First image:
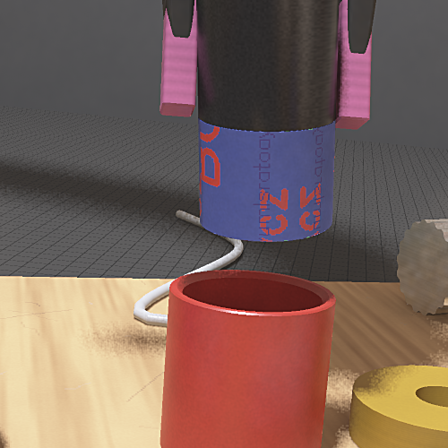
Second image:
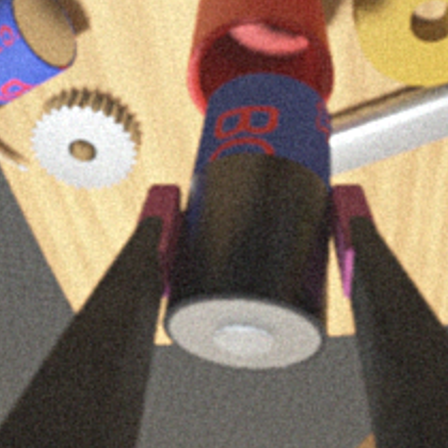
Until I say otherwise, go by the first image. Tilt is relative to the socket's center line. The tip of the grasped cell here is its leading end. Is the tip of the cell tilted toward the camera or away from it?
away

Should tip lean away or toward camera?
toward

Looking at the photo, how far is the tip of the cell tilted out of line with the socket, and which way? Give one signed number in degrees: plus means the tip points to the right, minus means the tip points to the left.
4°

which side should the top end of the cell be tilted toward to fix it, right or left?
right

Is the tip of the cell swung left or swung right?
It's swung right.

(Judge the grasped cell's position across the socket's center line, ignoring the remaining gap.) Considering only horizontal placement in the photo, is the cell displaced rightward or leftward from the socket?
It's displaced rightward.

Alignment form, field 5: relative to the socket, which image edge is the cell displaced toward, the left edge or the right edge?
Right edge
